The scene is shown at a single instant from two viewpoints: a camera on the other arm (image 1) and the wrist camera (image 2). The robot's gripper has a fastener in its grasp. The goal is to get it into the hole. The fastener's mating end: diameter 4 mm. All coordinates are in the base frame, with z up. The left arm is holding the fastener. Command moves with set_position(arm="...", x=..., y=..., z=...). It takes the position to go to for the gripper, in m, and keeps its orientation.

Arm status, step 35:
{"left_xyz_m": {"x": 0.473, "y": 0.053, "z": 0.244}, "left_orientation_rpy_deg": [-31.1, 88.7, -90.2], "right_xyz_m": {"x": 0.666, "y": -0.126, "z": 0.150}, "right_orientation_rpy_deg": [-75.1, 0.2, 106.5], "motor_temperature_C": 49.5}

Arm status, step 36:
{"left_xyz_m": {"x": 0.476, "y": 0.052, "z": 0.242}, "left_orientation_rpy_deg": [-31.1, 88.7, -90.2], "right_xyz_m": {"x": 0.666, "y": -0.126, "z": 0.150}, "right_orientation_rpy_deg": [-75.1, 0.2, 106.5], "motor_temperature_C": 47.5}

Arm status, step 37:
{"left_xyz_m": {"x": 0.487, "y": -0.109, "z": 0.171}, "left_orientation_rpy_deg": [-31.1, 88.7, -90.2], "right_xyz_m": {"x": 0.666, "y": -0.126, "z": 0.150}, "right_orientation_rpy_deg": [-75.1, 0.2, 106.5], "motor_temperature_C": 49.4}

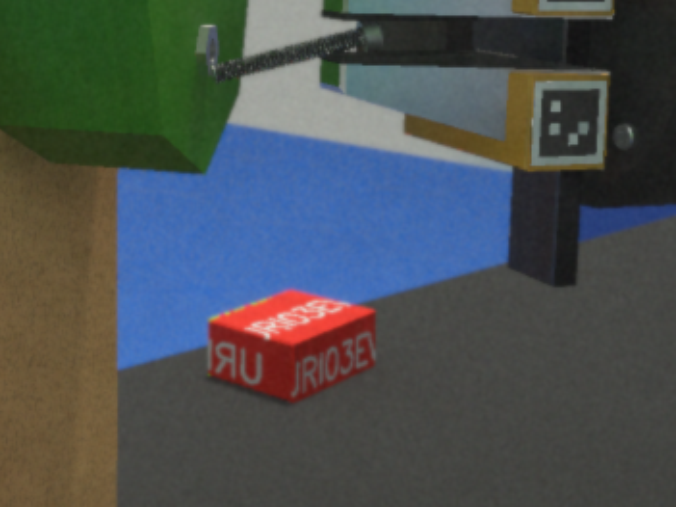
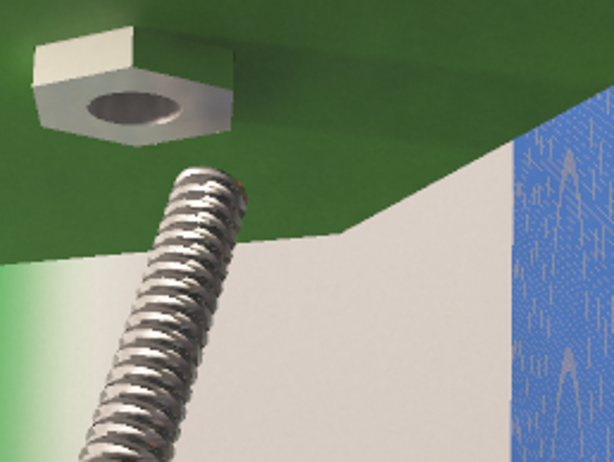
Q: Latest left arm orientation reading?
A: [-31.1, 88.7, -90.2]
